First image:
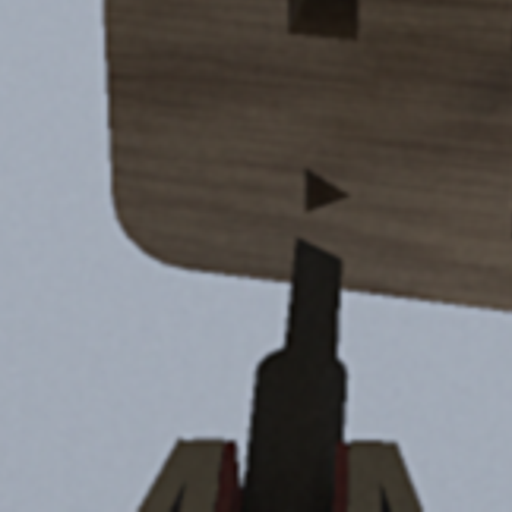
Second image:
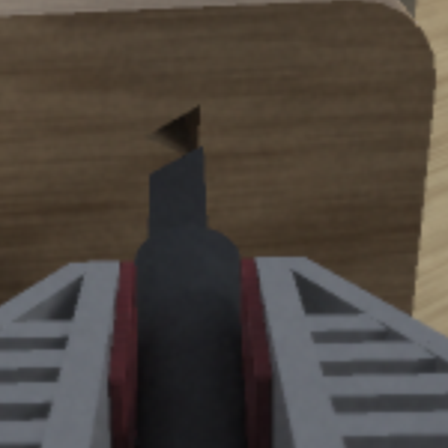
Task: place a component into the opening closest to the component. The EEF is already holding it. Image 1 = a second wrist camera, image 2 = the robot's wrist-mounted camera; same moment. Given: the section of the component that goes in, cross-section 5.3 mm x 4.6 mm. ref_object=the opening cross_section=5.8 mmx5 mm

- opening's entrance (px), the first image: [320, 192]
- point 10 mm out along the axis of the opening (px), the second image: [197, 188]
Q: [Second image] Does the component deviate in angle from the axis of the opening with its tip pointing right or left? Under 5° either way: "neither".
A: right
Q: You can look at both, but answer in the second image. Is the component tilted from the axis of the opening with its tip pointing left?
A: no
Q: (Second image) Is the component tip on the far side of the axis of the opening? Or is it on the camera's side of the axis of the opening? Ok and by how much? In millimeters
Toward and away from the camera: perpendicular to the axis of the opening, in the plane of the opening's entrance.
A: camera's side, 1.0 mm
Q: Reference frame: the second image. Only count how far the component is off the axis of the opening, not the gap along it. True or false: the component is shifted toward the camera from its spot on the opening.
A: True
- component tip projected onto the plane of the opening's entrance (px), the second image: [172, 126]
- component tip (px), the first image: [312, 258]
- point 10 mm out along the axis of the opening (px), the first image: [301, 260]
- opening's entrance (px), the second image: [180, 134]
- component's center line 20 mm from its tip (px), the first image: [295, 440]
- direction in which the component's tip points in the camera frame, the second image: [-0.01, -0.47, 0.88]
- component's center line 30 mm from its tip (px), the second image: [190, 397]
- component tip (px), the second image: [185, 172]
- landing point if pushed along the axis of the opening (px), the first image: [327, 200]
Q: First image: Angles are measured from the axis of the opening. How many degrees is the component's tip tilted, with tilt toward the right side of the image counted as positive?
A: -7°
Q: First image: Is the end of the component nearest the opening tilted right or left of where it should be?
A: left
